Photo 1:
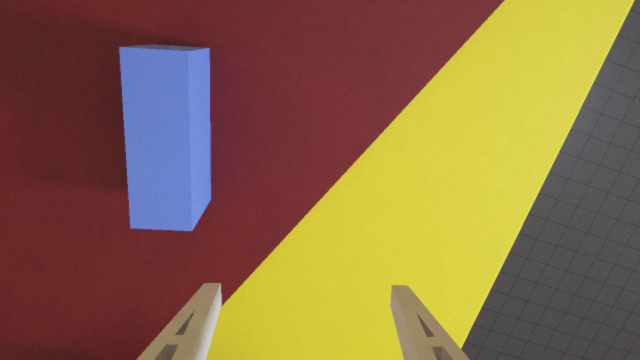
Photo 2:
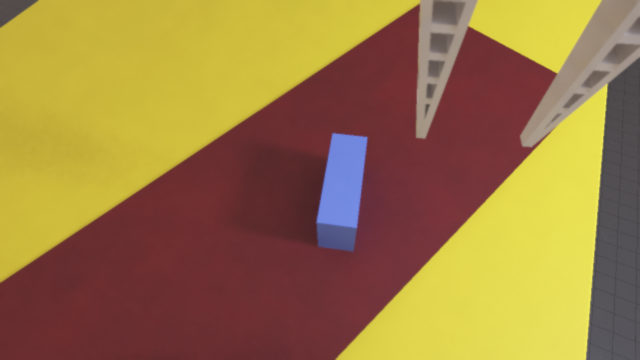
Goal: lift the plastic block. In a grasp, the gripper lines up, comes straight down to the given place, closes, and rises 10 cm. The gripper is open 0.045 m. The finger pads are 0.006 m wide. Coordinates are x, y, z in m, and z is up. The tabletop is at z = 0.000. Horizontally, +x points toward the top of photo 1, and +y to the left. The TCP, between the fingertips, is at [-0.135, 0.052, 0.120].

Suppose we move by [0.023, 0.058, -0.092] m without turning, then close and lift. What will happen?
It's held firmly, and lifts cleanly.

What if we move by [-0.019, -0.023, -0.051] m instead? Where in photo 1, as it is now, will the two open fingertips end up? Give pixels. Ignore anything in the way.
[309, 268] and [427, 269]

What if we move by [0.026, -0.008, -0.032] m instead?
[261, 165] and [404, 168]

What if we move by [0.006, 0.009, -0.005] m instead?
[191, 265] and [357, 266]

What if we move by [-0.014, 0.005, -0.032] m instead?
[224, 281] and [357, 282]

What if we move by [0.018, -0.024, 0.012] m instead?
[311, 251] and [504, 253]
